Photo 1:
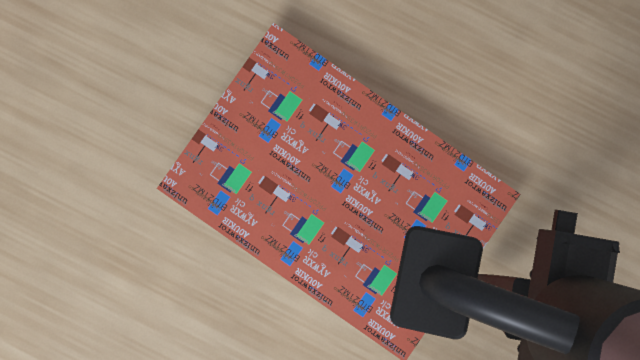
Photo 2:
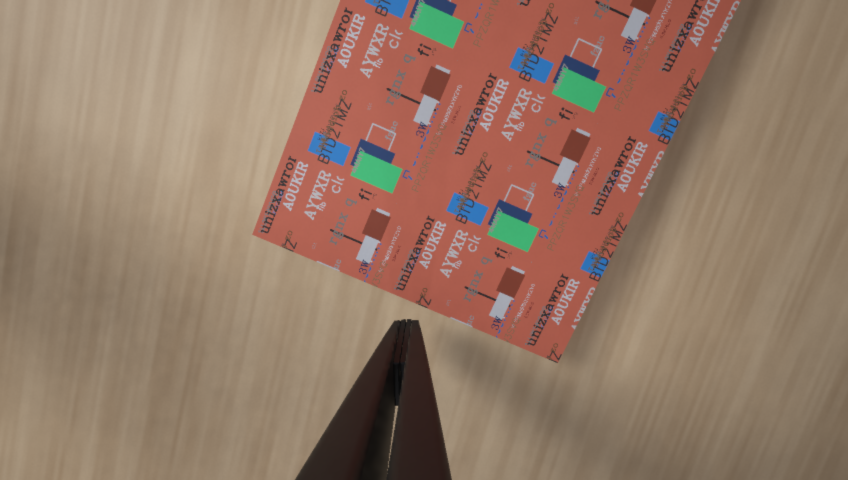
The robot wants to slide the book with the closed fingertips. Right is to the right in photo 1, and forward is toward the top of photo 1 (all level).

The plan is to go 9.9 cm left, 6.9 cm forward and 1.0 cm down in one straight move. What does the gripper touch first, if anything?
The book
